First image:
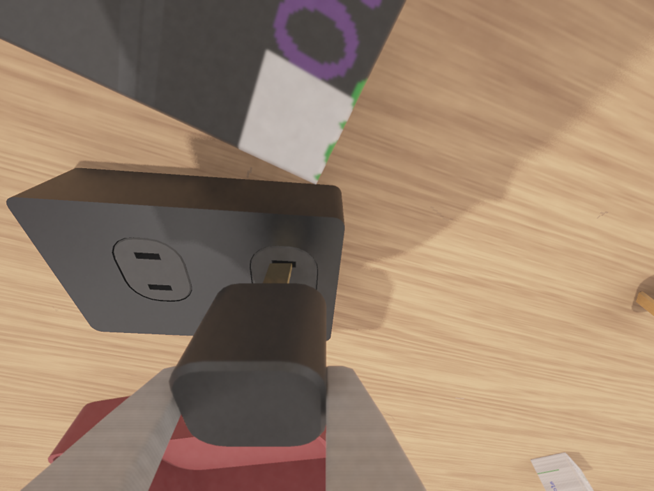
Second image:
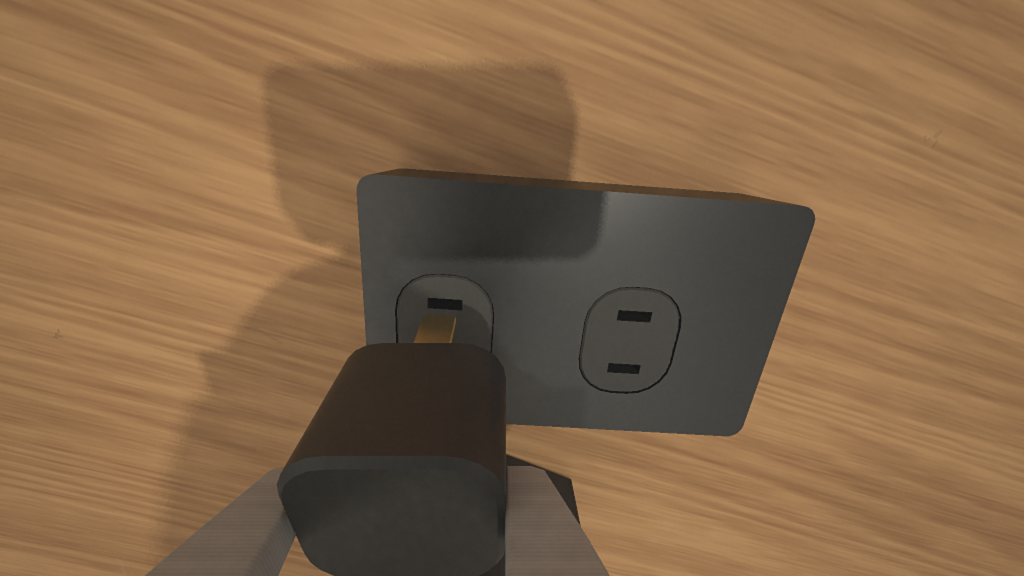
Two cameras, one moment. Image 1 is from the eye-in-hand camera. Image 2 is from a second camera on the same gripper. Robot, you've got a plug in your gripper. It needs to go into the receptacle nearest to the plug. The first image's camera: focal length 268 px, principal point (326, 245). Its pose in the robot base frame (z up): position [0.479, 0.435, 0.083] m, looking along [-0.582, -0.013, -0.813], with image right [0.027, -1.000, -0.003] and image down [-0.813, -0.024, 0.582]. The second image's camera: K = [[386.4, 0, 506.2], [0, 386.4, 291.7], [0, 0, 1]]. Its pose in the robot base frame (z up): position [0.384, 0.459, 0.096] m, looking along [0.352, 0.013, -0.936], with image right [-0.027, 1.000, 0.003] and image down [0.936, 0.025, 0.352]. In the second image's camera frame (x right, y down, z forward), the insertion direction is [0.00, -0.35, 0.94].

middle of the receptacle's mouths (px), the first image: (284, 279)
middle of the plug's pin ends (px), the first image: (282, 282)
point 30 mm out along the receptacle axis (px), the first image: (266, 372)
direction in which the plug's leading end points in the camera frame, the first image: [0.00, -0.47, 0.88]
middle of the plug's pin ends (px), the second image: (442, 343)
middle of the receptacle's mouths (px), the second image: (444, 331)
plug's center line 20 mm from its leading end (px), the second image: (424, 416)
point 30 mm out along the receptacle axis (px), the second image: (412, 427)
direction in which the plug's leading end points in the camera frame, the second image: [0.00, -0.47, 0.88]
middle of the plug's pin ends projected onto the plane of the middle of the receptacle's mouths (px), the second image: (444, 337)
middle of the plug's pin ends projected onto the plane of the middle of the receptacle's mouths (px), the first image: (284, 276)

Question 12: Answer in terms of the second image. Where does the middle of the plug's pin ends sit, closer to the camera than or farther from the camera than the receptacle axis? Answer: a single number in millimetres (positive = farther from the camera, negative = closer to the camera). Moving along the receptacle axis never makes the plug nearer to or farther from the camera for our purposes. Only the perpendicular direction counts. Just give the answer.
1

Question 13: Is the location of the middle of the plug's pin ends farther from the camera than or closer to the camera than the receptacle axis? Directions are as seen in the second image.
farther

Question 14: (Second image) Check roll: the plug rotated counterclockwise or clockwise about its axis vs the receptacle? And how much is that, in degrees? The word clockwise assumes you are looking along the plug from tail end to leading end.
4 degrees counterclockwise

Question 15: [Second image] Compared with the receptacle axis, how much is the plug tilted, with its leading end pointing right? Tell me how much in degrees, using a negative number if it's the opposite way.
-2

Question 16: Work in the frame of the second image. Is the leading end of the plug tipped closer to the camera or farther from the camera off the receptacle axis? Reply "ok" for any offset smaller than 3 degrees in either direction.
closer

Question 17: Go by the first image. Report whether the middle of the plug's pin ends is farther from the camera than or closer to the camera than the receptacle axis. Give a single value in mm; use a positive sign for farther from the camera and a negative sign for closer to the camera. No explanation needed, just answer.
-1
